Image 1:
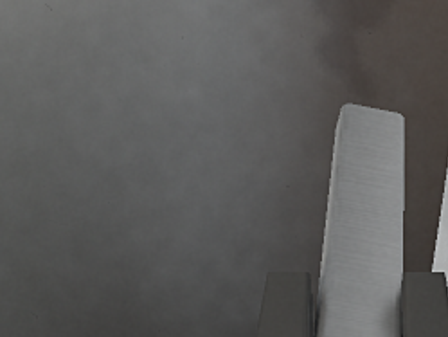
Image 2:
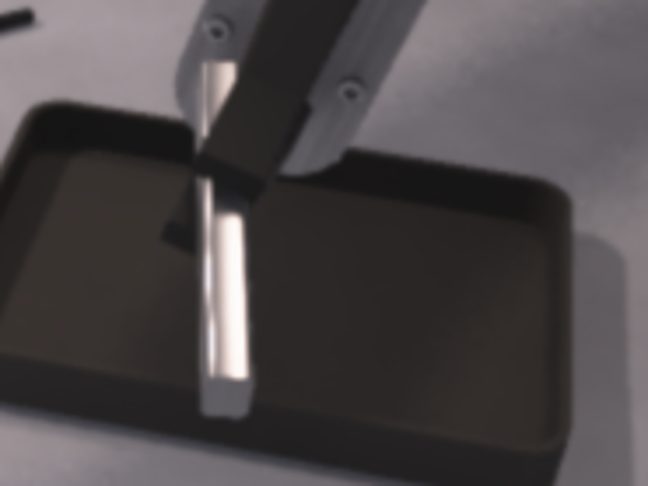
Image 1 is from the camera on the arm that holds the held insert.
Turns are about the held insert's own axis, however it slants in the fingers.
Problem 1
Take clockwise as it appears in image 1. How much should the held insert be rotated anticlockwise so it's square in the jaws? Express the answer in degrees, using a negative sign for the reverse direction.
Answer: 12

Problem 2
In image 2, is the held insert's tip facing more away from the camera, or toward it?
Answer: Toward

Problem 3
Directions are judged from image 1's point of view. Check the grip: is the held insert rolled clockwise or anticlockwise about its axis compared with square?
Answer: Clockwise

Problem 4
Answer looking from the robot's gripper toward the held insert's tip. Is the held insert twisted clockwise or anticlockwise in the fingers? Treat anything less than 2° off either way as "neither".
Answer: Clockwise
